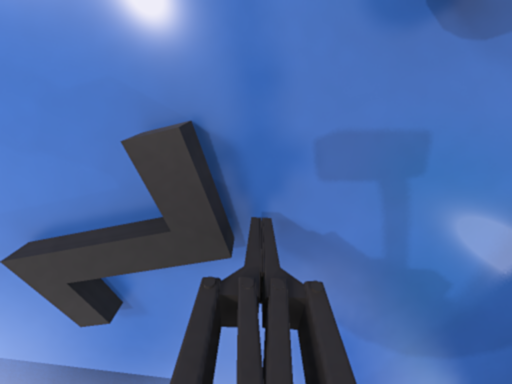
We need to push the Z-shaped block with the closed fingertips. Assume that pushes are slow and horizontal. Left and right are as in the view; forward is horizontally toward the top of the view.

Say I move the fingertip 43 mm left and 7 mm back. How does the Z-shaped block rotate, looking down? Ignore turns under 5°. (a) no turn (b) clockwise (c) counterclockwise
a

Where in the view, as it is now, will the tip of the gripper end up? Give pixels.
(195, 240)

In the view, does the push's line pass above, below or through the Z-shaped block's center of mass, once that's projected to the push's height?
Through it

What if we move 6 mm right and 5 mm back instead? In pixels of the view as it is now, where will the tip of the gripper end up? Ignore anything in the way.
(269, 238)

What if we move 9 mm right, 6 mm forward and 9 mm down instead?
(274, 216)
